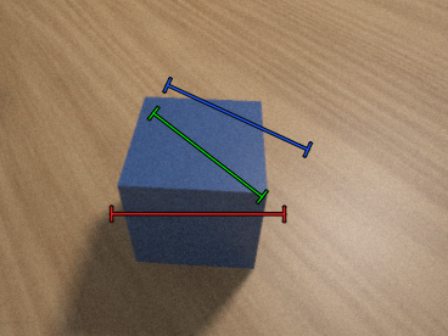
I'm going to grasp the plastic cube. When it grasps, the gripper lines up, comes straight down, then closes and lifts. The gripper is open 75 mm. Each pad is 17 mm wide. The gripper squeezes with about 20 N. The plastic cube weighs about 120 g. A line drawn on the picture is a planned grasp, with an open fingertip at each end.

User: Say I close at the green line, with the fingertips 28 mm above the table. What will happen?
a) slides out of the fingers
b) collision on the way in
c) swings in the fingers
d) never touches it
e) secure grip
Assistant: b
